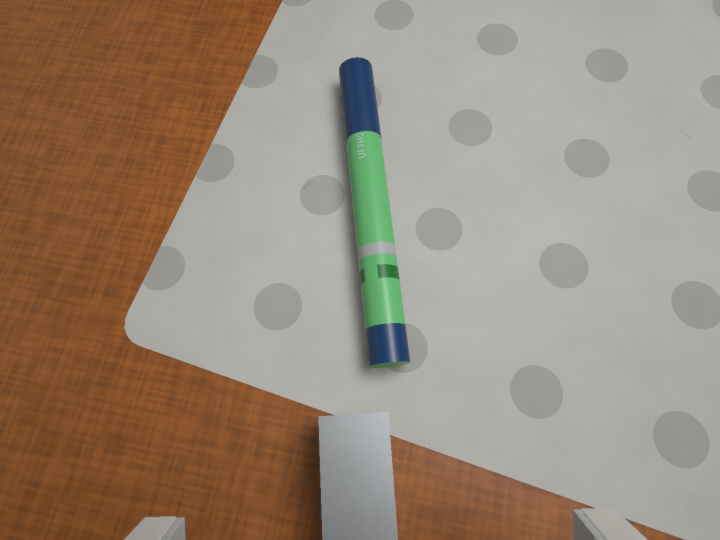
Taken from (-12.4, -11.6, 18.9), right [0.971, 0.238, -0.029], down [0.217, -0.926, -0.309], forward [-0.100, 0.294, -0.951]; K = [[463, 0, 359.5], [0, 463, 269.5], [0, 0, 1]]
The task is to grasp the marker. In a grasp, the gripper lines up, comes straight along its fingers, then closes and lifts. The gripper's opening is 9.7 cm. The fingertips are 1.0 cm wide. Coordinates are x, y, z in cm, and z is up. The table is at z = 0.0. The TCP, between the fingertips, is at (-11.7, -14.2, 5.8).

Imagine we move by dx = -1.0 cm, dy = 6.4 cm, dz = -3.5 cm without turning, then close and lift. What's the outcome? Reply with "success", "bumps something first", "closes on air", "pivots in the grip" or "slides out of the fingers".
closes on air
